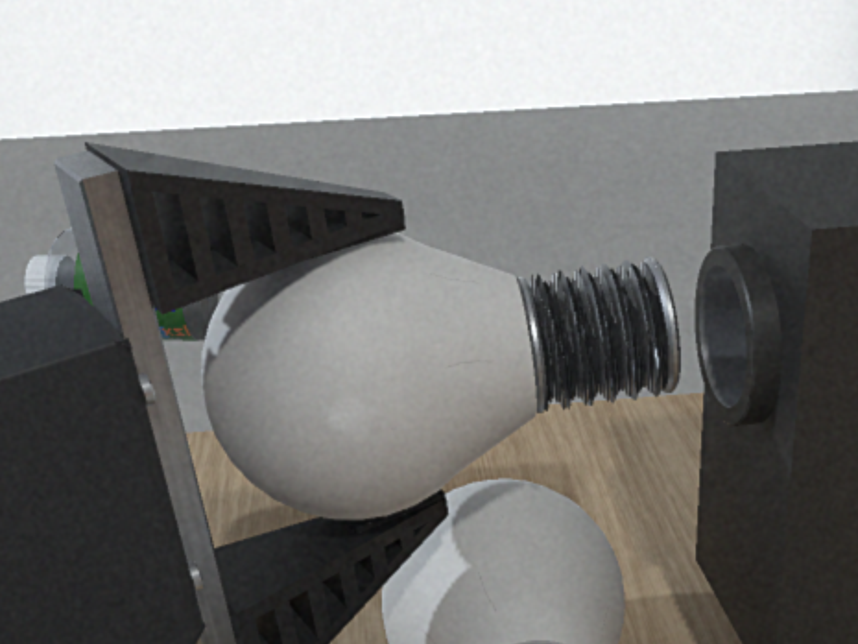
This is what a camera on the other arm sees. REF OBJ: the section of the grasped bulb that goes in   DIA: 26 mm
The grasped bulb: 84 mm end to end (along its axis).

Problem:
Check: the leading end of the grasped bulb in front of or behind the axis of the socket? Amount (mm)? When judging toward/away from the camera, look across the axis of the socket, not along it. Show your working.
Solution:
Leading end at (664, 324), socket at (721, 336)
Gap along the axis ≈ 12.9 mm
Pushed straight in, it lands at (731, 318)
Its miss has a component of 11.7 px toward the viewer
Scale that way ≈ 1.73 px/mm
Offset = 11.7 / 1.73 = 6.8 mm
So: in front, 6.8 mm
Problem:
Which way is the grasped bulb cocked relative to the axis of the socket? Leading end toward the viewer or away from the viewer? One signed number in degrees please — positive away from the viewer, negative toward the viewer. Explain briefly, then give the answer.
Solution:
If it were straight, the grasped bulb would be seen about 74° from end-on
It's seen about 78° from end-on
Its tail end leans 78 - 74 = 4° away from the viewer, so its leading end points toward the viewer
So: -4
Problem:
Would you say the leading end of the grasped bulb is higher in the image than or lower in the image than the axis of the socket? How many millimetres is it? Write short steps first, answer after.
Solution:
Leading end at (664, 324), socket at (721, 336)
Gap along the axis ≈ 12.9 mm
Pushed straight in, it lands at (731, 318)
Its miss has a component of 17.1 px toward the top of the picture
Scale that way ≈ 5.36 px/mm
Offset = 17.1 / 5.36 = 3.2 mm
So: higher, 3.2 mm
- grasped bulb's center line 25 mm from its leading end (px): (529, 345)
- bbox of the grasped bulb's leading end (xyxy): [648, 260, 680, 388]
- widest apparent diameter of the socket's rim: 142 px
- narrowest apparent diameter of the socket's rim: 45 px
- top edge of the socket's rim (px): (715, 265)
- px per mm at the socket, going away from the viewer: 1.7
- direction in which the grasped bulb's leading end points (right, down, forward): [0.99, -0.15, 0.05]
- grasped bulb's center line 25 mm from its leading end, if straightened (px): (529, 337)
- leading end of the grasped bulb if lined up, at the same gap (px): (655, 342)
